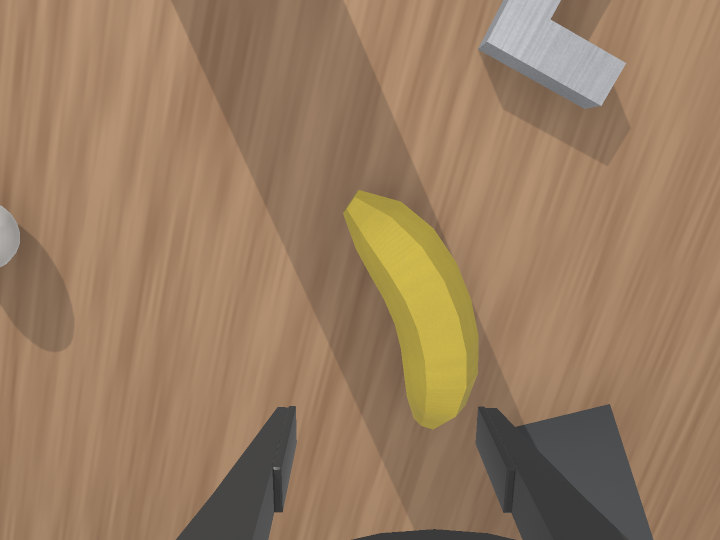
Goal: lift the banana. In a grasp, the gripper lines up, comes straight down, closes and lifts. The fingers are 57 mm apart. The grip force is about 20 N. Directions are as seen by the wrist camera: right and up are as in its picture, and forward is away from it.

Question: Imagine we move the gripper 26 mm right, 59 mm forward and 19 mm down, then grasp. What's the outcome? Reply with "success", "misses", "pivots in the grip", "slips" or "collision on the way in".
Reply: slips

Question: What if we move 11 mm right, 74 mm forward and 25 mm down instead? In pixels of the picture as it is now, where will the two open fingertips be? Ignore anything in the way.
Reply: (340, 430) and (463, 430)

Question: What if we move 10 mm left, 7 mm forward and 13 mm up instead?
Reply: (268, 379) and (440, 380)
